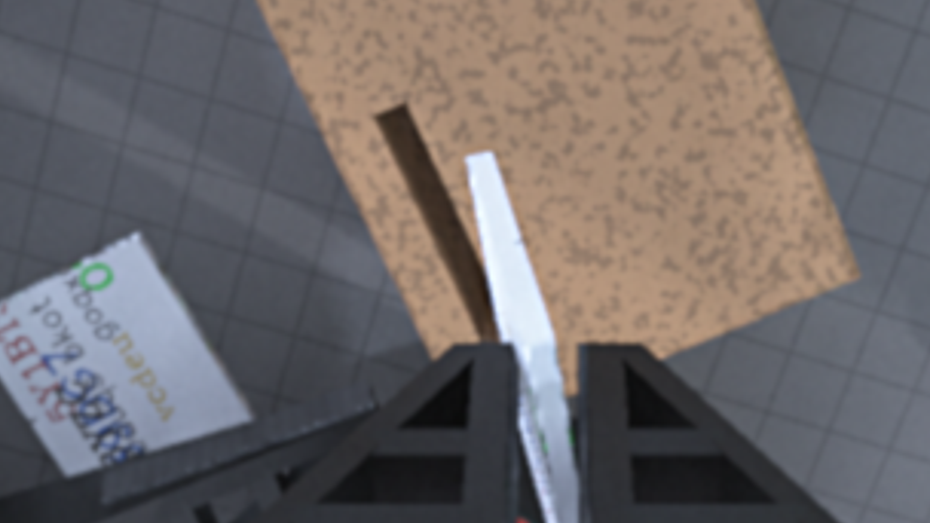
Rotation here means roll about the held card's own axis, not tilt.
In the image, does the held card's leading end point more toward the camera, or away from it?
Away

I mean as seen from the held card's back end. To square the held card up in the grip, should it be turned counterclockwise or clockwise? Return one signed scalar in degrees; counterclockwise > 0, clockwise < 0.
-8.9

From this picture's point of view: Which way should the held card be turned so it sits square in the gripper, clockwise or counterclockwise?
Clockwise
